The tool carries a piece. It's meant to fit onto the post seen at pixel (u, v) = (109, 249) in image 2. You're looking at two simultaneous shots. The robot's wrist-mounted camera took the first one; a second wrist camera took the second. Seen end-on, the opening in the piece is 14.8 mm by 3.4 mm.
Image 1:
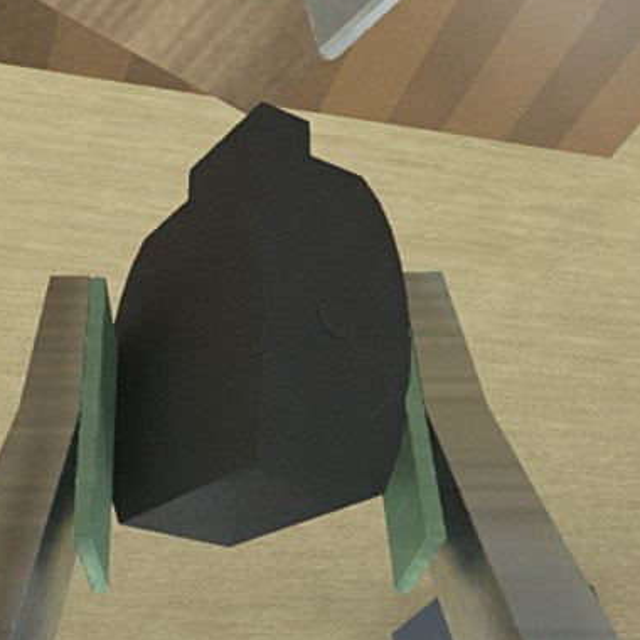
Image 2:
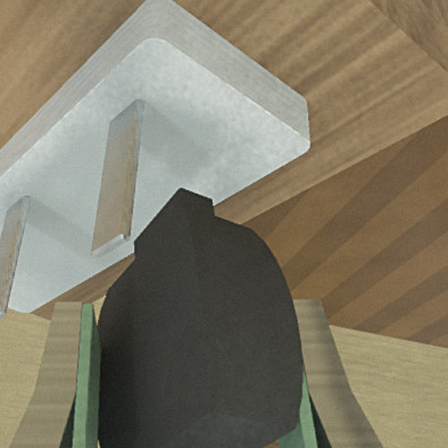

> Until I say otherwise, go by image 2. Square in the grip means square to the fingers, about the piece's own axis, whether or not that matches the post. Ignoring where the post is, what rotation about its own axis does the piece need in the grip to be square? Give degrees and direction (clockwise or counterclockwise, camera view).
31° counterclockwise

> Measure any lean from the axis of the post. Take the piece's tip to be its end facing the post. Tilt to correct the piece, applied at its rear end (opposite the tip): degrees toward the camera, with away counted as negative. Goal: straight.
-9°

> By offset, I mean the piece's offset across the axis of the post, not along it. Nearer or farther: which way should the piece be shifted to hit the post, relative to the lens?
Farther

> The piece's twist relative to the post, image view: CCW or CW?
CCW

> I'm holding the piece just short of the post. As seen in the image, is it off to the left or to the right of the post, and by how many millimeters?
To the right, 13.5 mm

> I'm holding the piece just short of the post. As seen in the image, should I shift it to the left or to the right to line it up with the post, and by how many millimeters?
To the left, 13.5 mm

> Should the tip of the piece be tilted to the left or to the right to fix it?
The tip should be tilted to the right.

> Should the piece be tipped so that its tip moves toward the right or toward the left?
Its tip should move toward the right.
